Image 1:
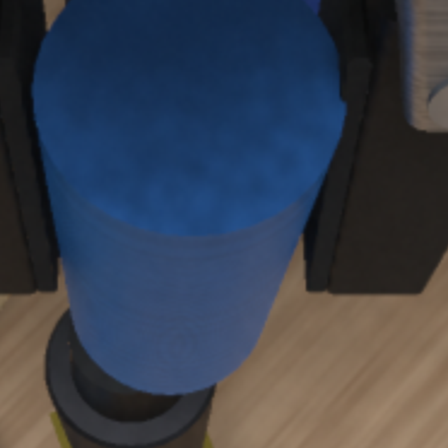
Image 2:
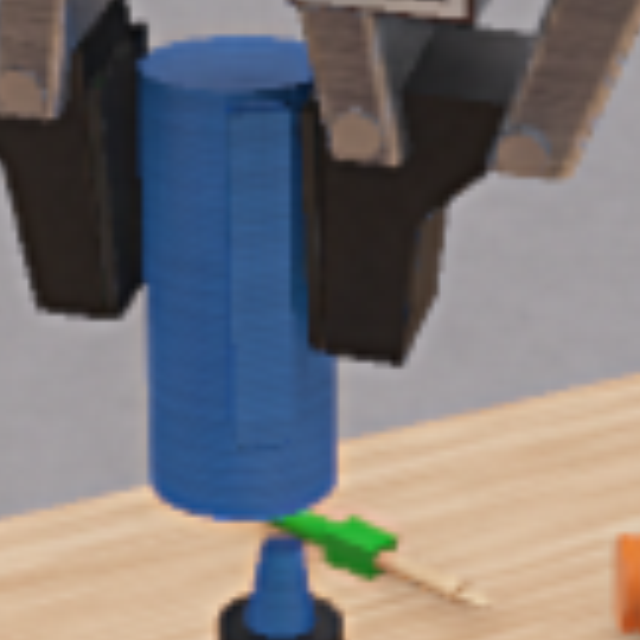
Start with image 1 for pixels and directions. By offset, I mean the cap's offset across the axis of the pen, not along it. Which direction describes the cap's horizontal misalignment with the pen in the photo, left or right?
Right
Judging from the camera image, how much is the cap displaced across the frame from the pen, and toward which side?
4.2 mm toward the right
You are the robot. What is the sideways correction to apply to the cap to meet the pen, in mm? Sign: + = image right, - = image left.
-4.2 mm
